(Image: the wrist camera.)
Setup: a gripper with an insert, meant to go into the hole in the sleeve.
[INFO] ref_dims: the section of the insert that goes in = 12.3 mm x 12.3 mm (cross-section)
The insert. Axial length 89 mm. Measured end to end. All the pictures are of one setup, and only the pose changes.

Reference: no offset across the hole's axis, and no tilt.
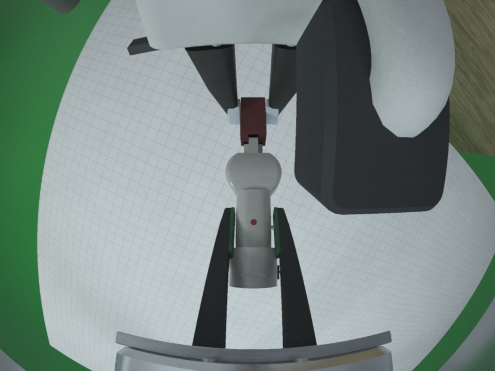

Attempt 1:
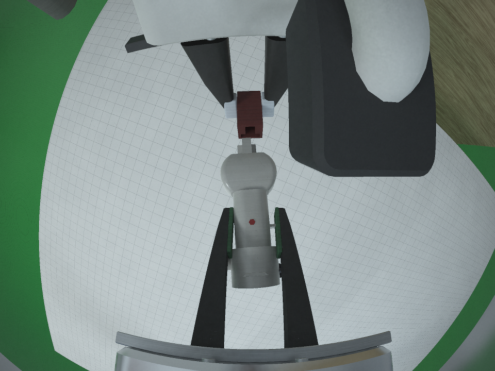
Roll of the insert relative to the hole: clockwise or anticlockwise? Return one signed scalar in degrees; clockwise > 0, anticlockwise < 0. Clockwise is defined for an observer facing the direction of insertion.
0.6
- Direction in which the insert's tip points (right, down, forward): [-0.06, -0.94, 0.33]

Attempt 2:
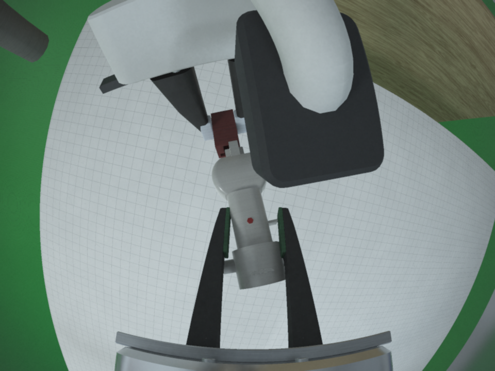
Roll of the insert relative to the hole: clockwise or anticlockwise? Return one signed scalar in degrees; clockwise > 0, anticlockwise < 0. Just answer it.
2.2
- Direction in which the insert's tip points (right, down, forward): [-0.20, -0.90, 0.38]

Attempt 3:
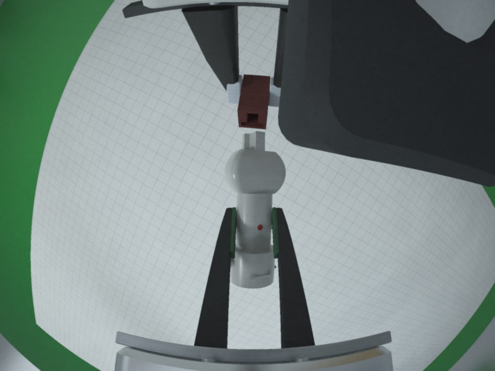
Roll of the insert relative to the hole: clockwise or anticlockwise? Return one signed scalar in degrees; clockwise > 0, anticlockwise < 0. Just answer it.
24.5
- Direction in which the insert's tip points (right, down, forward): [0.02, -1.00, -0.01]
